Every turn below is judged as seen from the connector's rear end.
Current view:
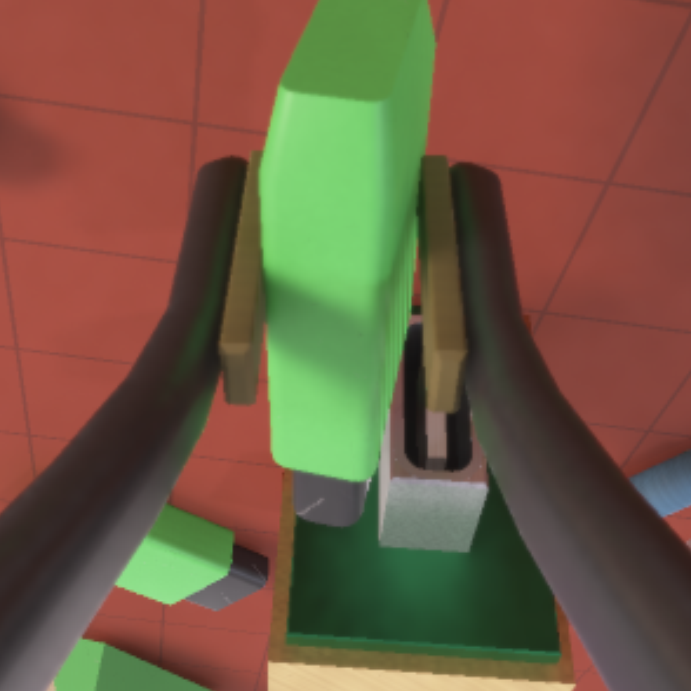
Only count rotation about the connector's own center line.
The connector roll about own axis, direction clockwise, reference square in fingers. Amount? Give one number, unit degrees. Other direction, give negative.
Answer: +10.6
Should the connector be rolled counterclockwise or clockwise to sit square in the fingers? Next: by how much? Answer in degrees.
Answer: 10.6 deg counterclockwise
